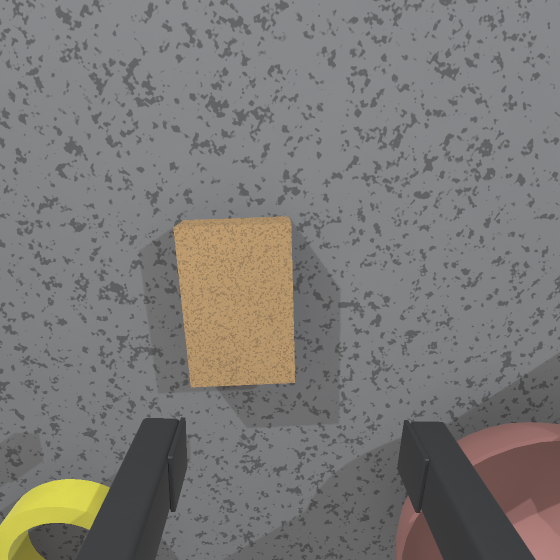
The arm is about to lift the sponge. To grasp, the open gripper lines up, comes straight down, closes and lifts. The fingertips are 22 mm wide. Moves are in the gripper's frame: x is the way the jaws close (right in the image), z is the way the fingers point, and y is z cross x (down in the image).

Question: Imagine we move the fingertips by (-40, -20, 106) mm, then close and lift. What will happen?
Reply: A finger hits the sponge on the way in.
